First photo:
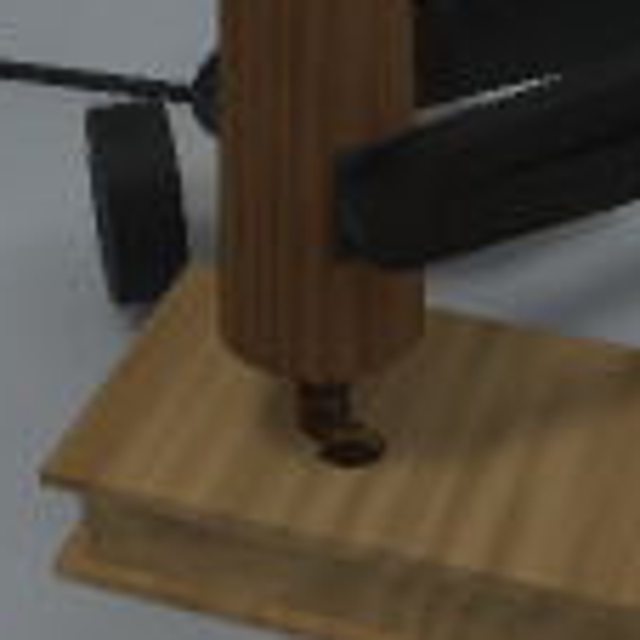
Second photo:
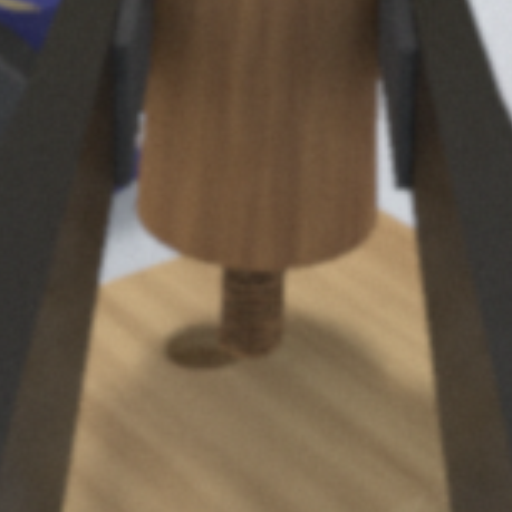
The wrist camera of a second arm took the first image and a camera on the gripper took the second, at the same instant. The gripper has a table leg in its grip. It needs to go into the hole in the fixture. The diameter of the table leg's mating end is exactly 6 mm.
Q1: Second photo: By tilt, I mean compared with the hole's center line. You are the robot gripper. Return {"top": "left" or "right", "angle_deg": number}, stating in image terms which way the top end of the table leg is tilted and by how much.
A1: {"top": "right", "angle_deg": 2}

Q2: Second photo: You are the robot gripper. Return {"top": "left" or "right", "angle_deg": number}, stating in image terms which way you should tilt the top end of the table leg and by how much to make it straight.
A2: {"top": "left", "angle_deg": 2}

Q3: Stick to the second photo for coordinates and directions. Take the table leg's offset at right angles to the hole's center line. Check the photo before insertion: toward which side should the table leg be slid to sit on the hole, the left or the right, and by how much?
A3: The left, 4.2 mm
